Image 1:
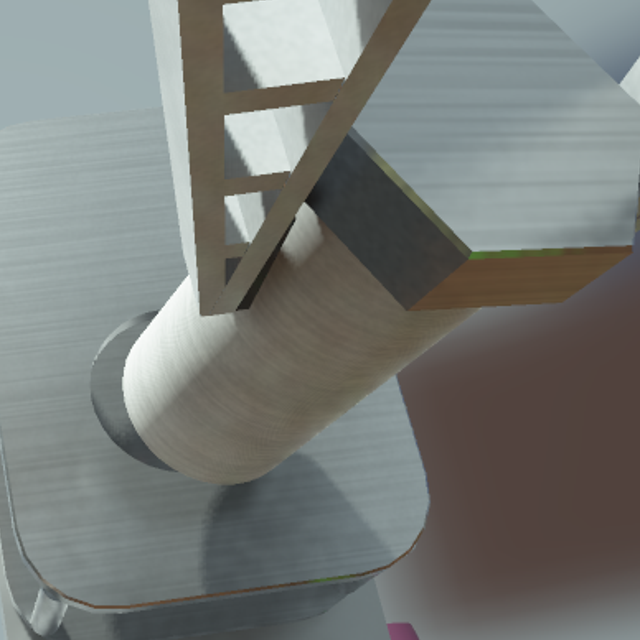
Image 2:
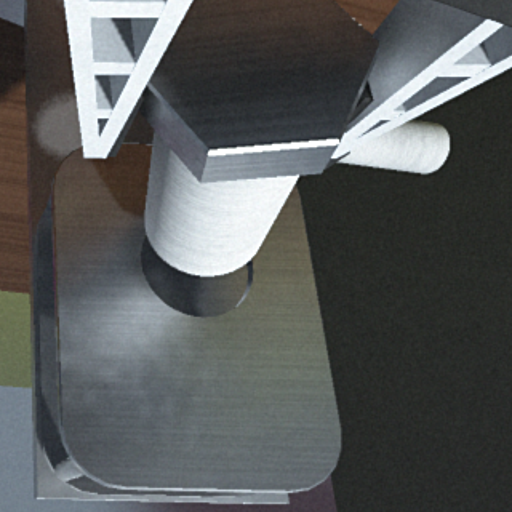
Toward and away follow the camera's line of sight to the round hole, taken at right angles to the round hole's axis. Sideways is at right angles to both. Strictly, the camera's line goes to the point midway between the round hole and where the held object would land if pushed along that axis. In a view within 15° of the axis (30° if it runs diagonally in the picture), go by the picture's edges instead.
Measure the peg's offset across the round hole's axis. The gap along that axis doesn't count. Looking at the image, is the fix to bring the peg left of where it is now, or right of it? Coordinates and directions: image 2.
The fix is to bring it right.

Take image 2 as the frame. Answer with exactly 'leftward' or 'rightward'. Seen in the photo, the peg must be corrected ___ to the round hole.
rightward

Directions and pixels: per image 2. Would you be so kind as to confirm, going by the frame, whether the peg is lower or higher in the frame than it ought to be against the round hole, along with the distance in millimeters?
Higher, 6.4 mm

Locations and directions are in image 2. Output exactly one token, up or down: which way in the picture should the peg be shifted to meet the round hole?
down

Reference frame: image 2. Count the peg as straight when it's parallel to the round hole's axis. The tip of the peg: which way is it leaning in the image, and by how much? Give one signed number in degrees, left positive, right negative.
-12.1°

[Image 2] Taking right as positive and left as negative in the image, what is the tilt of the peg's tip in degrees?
12.1°
